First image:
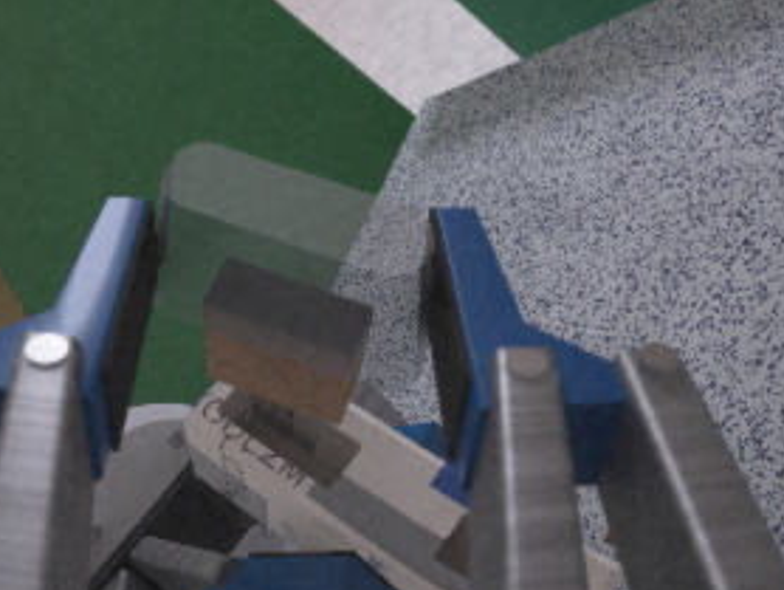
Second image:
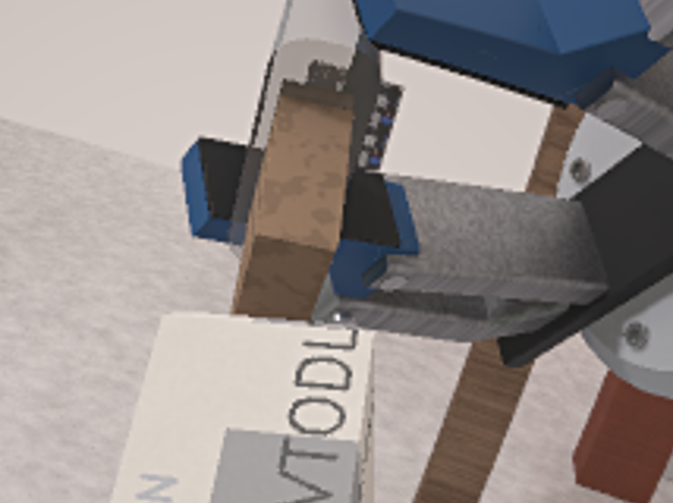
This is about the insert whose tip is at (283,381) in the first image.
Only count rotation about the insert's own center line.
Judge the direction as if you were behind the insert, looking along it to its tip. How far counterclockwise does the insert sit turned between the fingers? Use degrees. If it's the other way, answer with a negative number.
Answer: -20
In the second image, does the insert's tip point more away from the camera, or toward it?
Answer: toward
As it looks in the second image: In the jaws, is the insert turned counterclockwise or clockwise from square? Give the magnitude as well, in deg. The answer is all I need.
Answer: 20° counterclockwise
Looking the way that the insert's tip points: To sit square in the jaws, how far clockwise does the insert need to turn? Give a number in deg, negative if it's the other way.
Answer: -20
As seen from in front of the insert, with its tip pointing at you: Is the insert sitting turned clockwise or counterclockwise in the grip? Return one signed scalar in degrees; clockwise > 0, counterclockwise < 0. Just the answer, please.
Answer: -20
